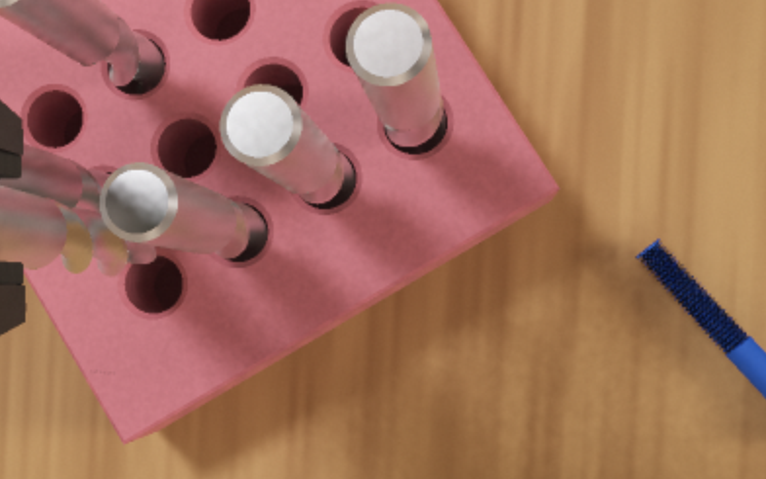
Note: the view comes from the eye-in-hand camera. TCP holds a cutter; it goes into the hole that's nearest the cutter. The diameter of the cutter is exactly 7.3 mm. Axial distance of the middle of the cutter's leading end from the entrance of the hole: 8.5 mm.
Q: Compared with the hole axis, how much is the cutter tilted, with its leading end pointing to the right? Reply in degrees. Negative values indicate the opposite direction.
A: -0.3
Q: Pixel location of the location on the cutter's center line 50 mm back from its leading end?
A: (25, 231)
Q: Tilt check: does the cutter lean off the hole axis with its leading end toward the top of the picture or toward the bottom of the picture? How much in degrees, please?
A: Down, 0.2 degrees
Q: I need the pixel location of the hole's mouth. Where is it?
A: (152, 284)
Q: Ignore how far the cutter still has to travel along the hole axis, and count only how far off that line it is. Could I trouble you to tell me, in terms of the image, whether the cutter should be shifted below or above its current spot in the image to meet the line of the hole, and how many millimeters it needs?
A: Below, 4 mm
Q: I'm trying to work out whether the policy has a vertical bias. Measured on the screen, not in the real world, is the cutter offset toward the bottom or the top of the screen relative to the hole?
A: Top
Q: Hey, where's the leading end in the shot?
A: (129, 249)
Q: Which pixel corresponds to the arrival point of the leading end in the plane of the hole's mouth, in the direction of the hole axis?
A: (142, 252)
